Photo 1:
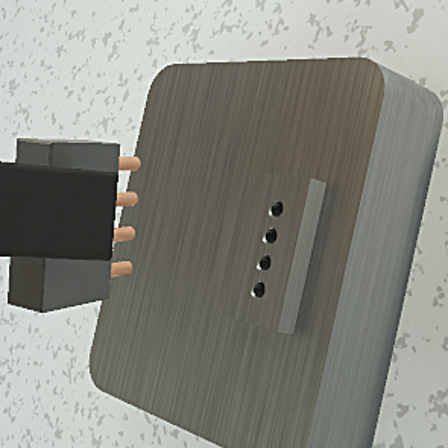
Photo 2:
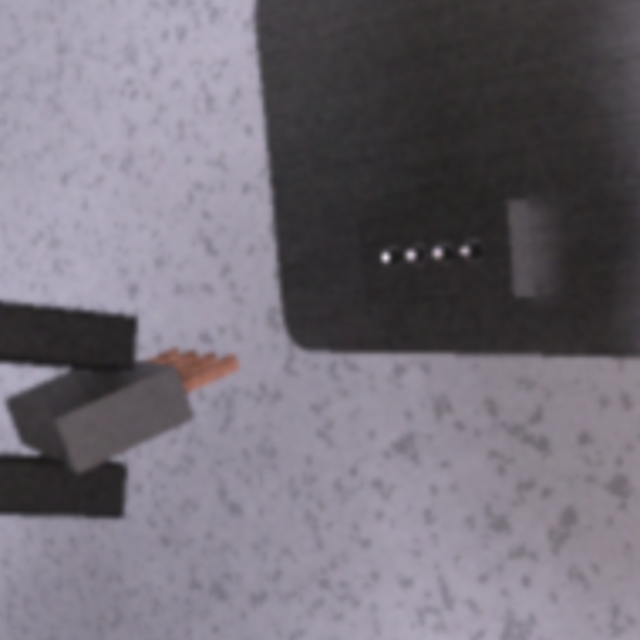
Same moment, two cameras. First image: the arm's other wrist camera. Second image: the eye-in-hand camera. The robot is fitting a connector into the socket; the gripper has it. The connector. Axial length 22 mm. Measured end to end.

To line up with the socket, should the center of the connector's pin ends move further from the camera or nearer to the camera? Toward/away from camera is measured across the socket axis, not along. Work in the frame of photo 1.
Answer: further

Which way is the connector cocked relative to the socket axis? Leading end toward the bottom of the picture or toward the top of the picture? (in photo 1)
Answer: up

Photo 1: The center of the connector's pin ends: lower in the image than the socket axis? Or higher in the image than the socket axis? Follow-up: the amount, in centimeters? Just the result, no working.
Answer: 0.0 cm

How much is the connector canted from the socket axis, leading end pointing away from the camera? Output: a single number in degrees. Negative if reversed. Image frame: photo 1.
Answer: 16.8
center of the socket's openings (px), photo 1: (267, 249)
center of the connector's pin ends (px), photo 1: (130, 216)
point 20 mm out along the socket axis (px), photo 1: (189, 230)
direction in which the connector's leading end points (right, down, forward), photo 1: [0.59, -0.07, 0.80]
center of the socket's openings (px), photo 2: (431, 254)
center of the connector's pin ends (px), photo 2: (204, 358)
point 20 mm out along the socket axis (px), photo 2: (331, 260)
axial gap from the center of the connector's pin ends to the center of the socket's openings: 4.1 cm
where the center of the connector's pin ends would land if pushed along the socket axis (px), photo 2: (434, 327)
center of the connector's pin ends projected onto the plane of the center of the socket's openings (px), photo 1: (310, 260)
